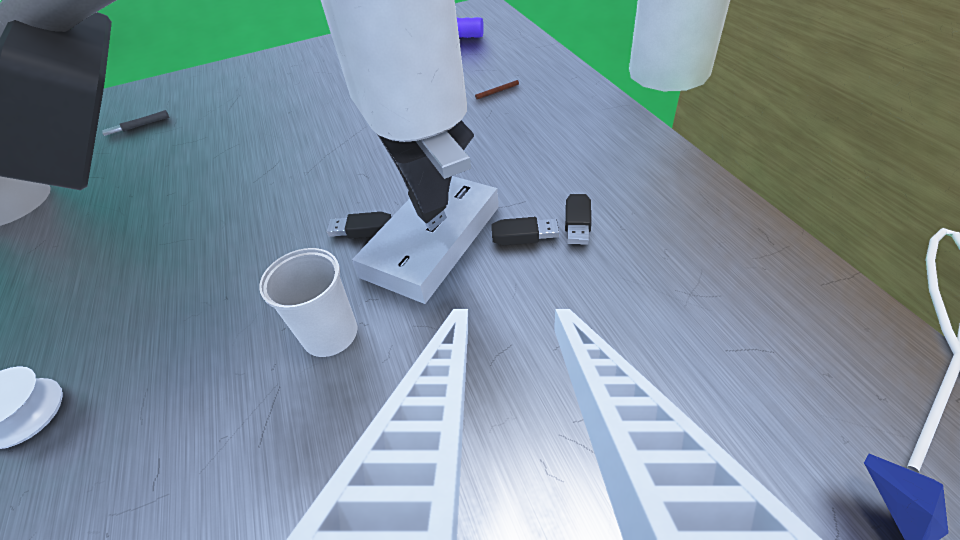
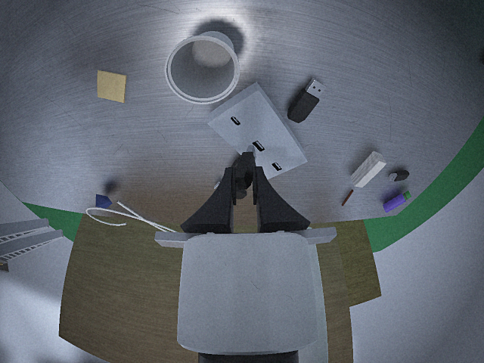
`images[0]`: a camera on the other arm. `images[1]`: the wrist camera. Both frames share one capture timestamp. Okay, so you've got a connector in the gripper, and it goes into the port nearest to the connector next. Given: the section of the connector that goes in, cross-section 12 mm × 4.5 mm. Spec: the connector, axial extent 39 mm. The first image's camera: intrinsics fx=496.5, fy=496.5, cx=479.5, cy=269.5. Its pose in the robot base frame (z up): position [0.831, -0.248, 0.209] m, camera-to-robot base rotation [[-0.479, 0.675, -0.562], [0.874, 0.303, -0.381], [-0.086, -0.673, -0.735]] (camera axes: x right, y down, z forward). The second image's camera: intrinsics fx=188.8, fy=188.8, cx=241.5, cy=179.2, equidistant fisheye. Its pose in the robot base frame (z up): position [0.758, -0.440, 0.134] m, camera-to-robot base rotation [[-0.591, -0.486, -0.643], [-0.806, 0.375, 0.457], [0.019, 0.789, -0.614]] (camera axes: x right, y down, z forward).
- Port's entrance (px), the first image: (435, 224)
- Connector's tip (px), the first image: (436, 222)
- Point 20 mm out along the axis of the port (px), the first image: (429, 197)
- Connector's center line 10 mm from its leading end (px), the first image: (433, 213)
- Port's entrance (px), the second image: (258, 146)
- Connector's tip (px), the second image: (252, 151)
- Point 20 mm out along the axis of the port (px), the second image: (260, 163)
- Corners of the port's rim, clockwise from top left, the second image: (252, 143), (257, 140), (265, 149), (260, 152)
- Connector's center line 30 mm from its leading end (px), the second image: (244, 174)
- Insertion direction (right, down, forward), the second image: [-0.02, -0.79, 0.61]
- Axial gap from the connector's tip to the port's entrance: 6.3 mm
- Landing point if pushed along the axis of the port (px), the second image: (252, 146)
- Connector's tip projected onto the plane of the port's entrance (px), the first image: (438, 230)
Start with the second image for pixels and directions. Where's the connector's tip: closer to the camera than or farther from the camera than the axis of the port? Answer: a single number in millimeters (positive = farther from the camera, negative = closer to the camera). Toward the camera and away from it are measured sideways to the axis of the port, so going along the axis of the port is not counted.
-0.9
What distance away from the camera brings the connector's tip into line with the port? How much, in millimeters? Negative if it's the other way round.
0.9
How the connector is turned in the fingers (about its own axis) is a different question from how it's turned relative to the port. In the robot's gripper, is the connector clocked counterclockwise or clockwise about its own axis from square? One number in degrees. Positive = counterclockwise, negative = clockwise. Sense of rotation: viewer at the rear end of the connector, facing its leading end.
12
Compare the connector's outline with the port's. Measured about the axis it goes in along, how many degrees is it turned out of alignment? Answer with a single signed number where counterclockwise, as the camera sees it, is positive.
-21 degrees
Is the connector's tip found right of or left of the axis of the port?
Left
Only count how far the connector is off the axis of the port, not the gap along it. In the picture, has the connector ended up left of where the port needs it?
Yes
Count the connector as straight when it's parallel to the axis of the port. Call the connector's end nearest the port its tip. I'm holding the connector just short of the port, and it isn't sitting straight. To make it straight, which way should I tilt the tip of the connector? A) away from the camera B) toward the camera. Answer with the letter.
B
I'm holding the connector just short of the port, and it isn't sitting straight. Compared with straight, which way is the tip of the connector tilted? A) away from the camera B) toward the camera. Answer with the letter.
A
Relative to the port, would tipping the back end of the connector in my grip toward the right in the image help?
Yes
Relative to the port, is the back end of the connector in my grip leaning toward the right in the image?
No
